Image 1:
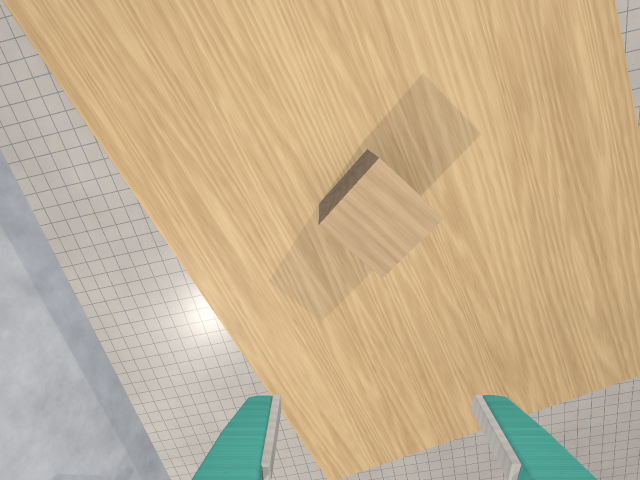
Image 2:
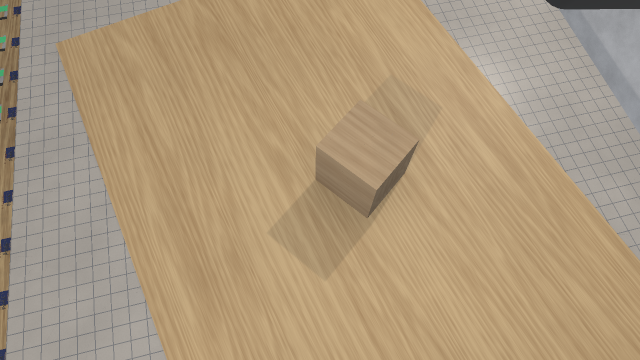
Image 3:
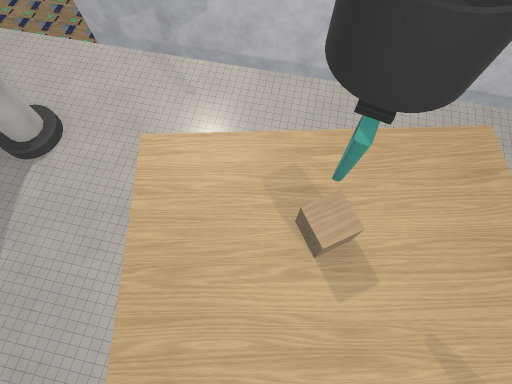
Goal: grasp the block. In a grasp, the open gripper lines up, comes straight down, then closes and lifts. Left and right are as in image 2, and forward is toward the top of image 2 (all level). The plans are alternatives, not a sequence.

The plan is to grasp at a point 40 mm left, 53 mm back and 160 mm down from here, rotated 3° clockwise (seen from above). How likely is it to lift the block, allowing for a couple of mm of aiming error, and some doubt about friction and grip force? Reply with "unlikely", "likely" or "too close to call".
unlikely

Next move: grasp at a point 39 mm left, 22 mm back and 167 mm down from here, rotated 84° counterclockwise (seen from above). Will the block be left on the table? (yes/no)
yes

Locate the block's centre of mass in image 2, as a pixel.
(363, 160)

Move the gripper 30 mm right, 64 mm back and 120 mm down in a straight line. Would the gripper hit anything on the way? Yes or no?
No
